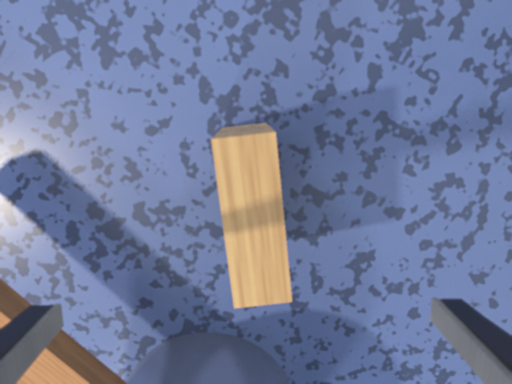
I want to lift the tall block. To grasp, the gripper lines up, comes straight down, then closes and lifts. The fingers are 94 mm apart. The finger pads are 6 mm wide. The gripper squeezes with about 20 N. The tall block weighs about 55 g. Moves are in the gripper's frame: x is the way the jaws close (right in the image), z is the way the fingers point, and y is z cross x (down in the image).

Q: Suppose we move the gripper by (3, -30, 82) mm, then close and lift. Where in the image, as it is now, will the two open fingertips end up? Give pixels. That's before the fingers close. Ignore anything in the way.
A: (148, 153) and (358, 152)

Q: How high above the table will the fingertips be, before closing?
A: 25 mm

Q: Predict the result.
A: It's held firmly, and lifts cleanly.
